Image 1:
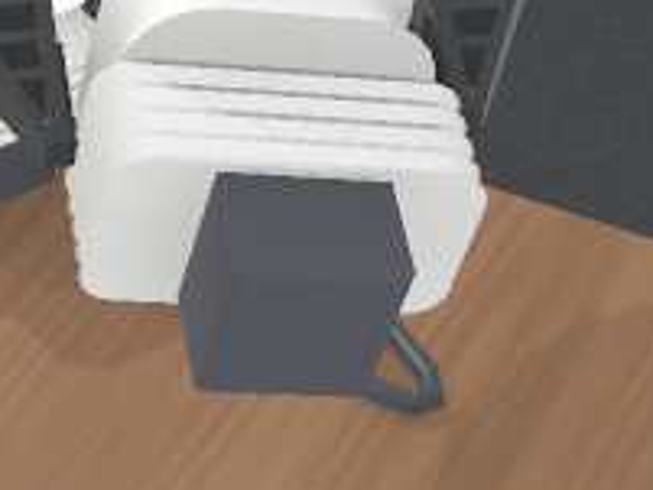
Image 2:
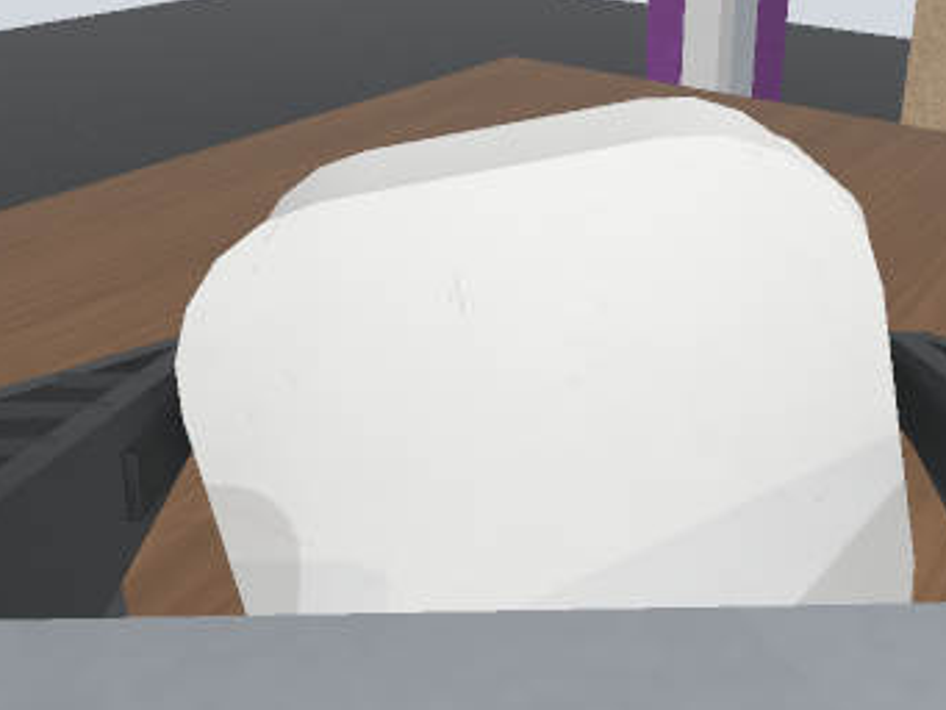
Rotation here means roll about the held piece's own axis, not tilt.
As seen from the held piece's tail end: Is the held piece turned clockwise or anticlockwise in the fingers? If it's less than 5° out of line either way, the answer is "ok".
anticlockwise
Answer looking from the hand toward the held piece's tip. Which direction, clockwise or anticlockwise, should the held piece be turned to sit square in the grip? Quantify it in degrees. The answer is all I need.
11° clockwise
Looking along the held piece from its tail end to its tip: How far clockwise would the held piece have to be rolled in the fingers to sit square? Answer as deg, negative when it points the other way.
11
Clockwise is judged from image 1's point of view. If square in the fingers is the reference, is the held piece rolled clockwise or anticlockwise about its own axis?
clockwise
